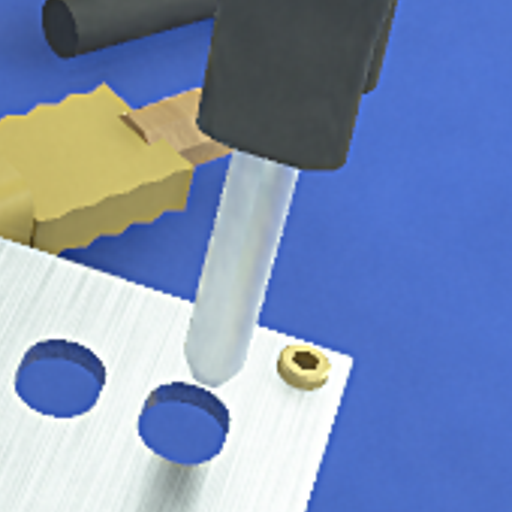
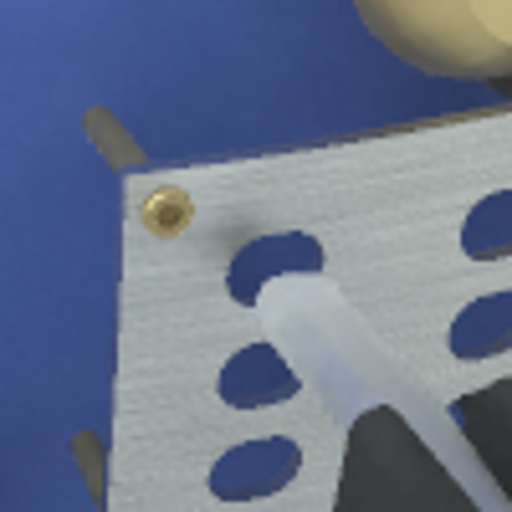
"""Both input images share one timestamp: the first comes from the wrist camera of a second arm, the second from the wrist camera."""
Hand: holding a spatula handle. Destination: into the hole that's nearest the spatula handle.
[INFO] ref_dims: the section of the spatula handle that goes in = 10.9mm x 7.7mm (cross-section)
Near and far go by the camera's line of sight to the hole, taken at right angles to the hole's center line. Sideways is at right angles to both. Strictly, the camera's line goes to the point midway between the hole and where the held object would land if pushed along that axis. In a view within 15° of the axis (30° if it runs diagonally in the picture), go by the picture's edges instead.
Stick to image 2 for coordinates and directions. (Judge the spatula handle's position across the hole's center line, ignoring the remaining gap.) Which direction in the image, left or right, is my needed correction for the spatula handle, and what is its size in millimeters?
Right, 1 mm
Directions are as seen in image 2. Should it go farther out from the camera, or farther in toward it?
Farther out from the camera, 2 mm.
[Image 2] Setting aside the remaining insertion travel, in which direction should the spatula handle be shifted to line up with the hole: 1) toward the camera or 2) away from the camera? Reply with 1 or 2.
2
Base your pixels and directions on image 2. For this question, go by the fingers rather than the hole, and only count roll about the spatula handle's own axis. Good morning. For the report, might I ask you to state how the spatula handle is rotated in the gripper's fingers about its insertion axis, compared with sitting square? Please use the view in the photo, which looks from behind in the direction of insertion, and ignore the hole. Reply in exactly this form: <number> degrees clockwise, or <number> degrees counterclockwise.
5 degrees counterclockwise
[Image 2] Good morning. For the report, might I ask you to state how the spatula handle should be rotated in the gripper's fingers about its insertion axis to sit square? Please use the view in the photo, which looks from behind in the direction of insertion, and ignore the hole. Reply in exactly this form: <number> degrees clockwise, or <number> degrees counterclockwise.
5 degrees clockwise
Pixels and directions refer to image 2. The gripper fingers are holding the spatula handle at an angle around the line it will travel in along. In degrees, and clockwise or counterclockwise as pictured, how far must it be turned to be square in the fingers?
5 degrees, clockwise
